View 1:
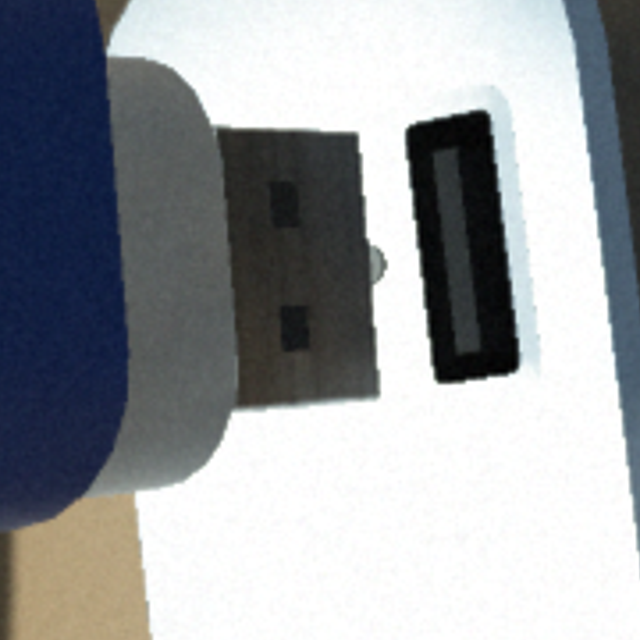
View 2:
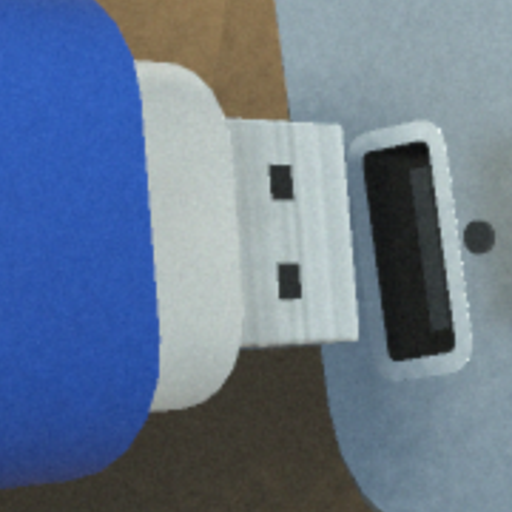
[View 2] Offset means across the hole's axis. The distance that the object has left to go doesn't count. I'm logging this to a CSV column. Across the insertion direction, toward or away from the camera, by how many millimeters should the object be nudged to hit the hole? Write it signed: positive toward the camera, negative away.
-0.8

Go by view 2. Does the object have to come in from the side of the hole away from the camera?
No

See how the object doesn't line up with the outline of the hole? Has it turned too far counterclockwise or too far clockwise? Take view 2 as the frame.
clockwise

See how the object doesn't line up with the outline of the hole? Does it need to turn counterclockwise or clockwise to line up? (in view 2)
counterclockwise

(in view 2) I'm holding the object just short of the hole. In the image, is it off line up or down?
up

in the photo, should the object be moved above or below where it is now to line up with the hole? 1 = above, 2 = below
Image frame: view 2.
2

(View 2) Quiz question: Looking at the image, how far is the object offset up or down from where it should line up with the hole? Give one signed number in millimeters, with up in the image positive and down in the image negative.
+1.0 mm
